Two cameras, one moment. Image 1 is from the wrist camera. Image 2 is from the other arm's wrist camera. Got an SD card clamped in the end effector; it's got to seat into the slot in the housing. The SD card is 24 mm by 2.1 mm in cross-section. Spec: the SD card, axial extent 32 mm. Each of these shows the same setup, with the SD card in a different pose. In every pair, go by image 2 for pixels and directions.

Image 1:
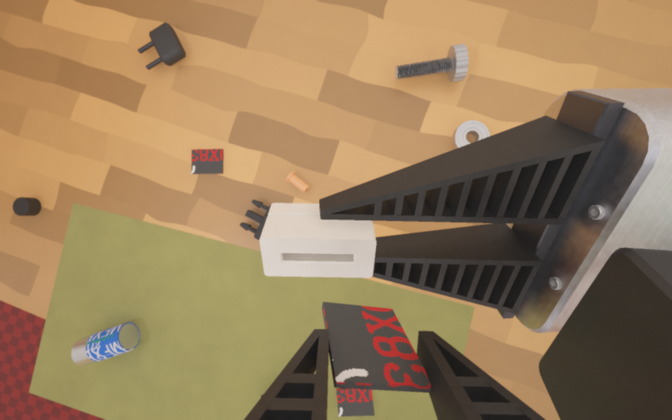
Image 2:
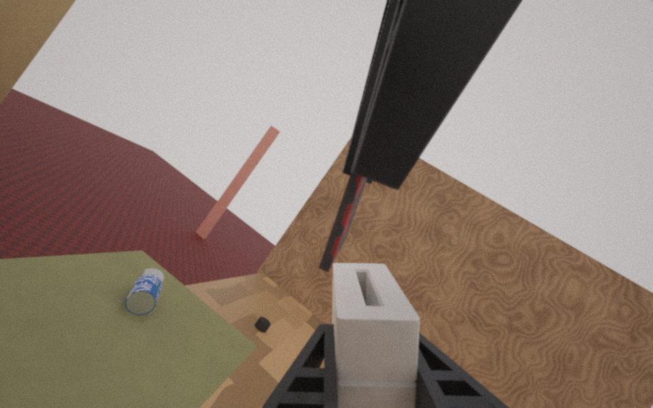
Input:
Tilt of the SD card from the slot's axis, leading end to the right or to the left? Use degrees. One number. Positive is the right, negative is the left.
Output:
-17

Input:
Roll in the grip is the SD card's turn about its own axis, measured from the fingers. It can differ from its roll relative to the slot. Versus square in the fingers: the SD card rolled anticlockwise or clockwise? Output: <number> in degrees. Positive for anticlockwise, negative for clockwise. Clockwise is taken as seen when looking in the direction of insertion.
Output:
-10

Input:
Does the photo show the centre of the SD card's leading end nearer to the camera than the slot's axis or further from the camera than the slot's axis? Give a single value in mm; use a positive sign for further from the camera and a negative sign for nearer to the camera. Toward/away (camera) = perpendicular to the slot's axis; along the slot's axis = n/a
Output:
-14.5

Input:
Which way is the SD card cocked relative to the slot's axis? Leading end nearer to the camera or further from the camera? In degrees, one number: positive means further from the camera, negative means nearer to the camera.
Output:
+6
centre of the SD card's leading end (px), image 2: (334, 250)
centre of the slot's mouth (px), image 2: (366, 284)

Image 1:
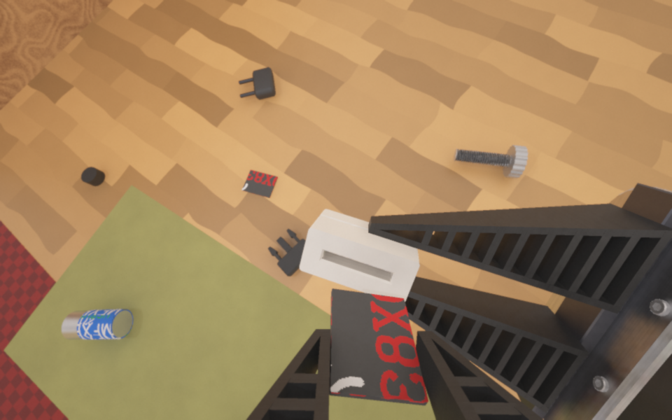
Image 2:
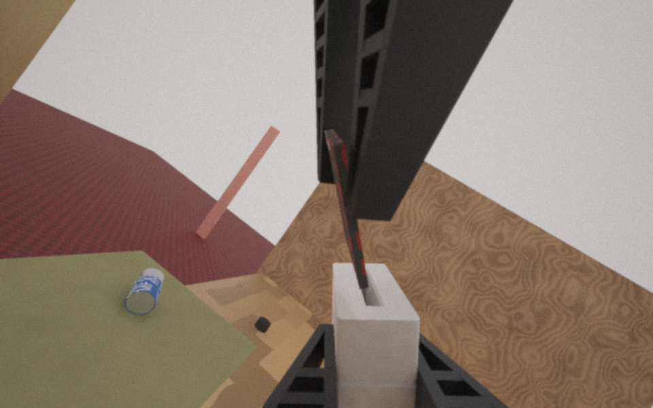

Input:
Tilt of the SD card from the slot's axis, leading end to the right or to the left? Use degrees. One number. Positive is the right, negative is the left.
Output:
+10

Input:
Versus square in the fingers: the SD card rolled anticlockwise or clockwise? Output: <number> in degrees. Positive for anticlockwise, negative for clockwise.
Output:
-10

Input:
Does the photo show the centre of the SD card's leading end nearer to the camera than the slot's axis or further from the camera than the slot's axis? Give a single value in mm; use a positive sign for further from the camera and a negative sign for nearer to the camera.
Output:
-6.5

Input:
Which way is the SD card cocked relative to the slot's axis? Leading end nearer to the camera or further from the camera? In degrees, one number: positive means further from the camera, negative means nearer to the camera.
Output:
+16
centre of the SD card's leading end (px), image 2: (355, 260)
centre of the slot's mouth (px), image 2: (366, 284)

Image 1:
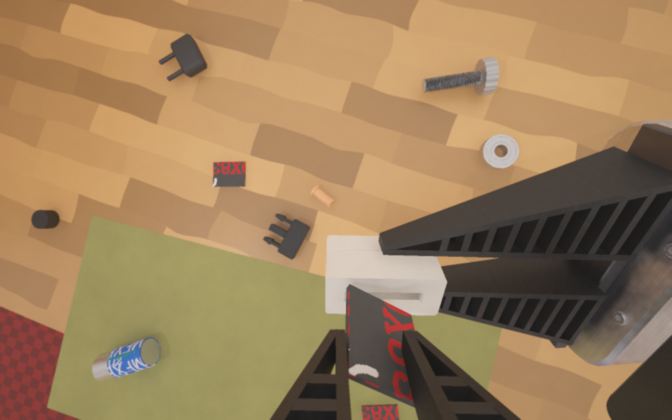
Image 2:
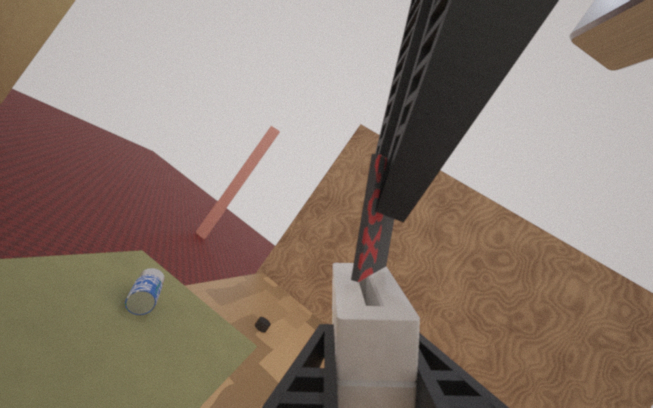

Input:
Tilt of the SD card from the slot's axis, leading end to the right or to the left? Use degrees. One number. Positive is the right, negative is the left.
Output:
-8

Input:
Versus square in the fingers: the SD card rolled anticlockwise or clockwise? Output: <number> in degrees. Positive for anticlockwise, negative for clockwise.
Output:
-29

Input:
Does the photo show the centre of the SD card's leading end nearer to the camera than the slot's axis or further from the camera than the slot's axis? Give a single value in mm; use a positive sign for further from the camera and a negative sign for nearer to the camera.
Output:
+2.2

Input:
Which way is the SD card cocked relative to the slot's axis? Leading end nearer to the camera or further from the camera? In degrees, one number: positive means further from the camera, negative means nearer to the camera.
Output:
-4
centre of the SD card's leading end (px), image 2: (370, 273)
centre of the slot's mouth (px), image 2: (366, 284)

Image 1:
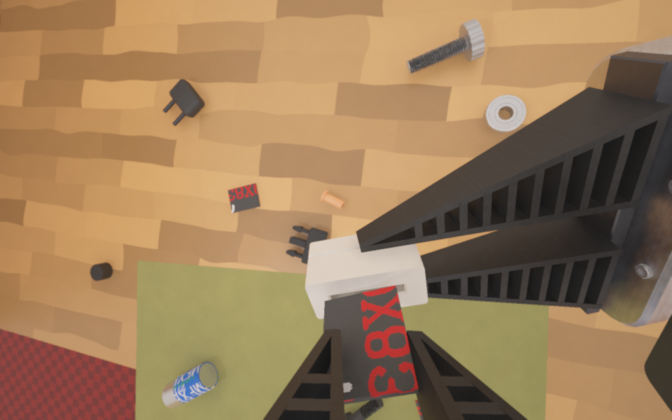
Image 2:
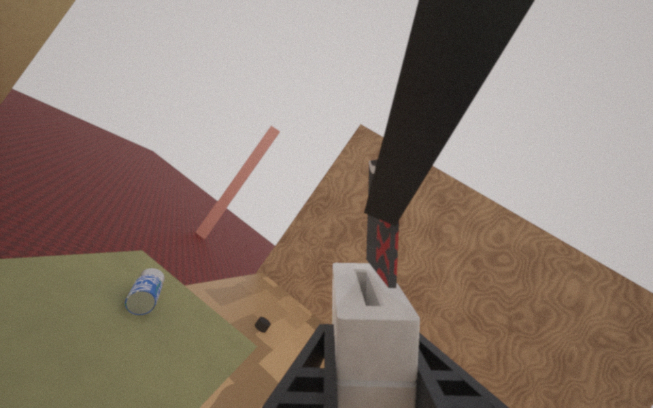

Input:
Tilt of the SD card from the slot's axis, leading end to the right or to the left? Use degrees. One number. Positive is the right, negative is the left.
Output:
0

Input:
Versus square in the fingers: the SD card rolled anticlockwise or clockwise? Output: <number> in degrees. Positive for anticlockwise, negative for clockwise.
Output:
+19

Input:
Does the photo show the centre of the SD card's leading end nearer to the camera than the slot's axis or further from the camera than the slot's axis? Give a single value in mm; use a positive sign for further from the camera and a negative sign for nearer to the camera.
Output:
+2.6

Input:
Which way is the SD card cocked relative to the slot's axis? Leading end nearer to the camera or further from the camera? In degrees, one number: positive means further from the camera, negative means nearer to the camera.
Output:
0
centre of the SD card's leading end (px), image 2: (379, 272)
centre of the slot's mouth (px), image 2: (366, 284)
